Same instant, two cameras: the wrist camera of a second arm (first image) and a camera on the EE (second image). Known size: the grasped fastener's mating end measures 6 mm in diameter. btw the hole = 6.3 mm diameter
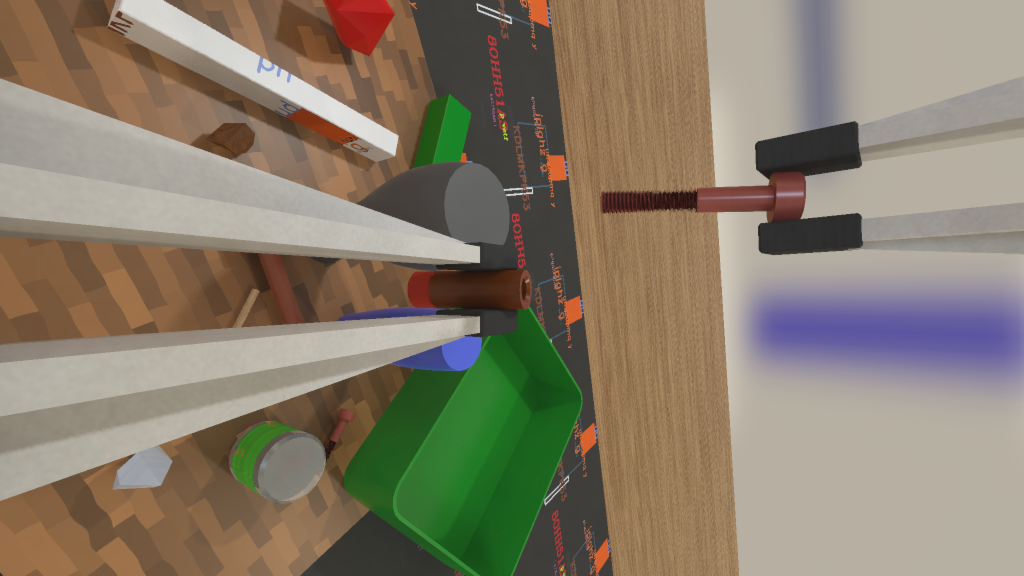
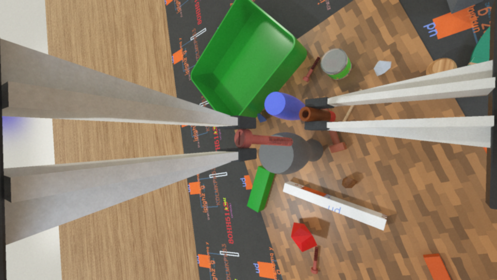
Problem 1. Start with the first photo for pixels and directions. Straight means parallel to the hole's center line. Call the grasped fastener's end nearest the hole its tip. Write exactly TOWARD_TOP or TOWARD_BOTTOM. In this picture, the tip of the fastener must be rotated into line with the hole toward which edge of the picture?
TOWARD_BOTTOM

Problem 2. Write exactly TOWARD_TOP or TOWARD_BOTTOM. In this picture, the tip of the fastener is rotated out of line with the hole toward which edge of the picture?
TOWARD_TOP

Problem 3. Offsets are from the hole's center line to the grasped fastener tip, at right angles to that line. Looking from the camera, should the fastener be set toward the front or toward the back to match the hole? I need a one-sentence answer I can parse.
It should be set toward the back.

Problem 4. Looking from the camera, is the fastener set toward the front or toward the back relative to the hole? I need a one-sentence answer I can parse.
It is set toward the front.

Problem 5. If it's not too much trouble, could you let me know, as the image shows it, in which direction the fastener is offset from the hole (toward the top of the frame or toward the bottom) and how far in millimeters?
Toward the top of the frame, 22.4 mm
